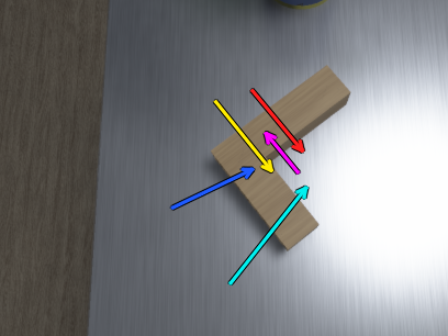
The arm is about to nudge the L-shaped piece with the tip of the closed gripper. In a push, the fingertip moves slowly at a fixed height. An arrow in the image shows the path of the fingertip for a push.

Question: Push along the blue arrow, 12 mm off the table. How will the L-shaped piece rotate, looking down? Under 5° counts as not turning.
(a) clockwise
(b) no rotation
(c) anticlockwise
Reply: b
